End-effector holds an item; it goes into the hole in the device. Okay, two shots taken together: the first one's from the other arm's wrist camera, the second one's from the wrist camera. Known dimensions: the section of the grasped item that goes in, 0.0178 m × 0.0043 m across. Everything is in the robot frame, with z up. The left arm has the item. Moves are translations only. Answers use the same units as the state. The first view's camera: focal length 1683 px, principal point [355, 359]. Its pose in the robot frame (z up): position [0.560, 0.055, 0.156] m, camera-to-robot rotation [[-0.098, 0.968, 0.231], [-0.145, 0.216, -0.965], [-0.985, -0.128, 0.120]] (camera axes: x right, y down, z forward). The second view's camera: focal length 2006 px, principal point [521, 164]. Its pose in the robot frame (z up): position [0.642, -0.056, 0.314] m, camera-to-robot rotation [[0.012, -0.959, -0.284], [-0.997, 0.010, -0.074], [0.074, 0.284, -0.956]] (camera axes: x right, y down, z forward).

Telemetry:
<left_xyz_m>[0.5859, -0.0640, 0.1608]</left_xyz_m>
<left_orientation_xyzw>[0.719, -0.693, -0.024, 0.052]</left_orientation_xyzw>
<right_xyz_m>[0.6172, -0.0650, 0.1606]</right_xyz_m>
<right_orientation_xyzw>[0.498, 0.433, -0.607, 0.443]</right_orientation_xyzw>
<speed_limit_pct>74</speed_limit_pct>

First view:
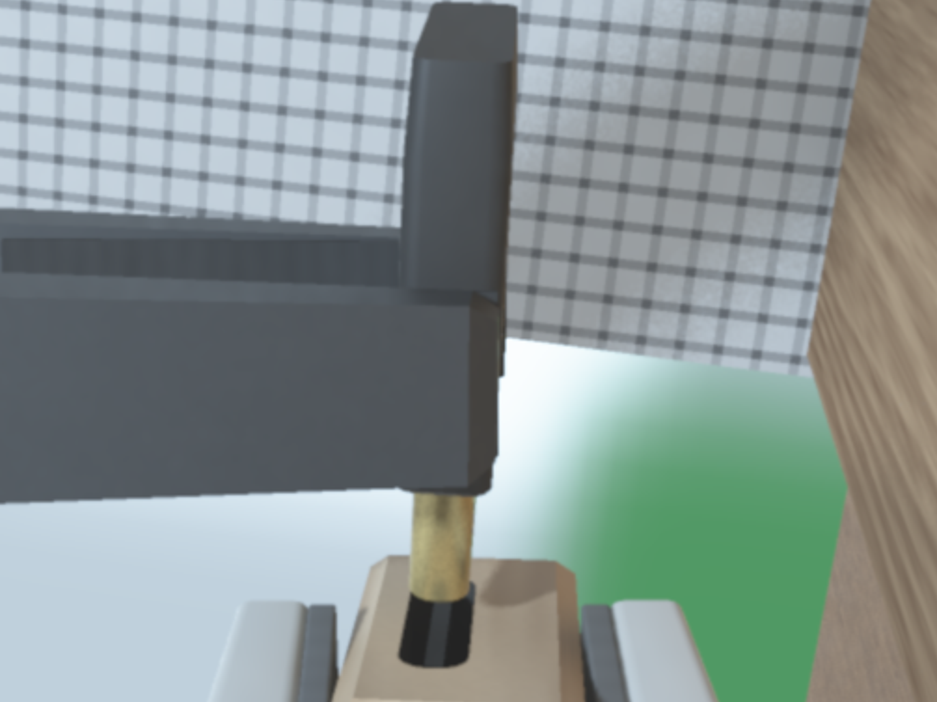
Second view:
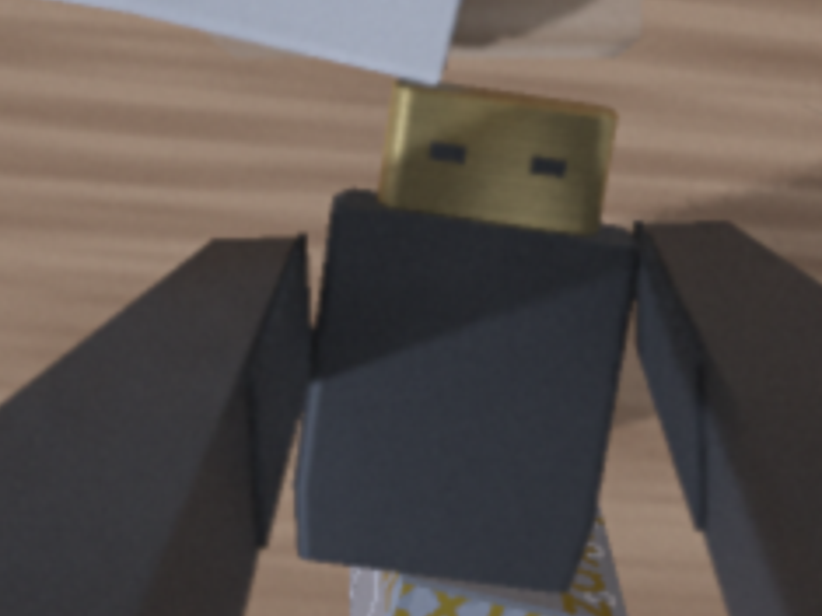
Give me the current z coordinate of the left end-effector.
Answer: 0.1608
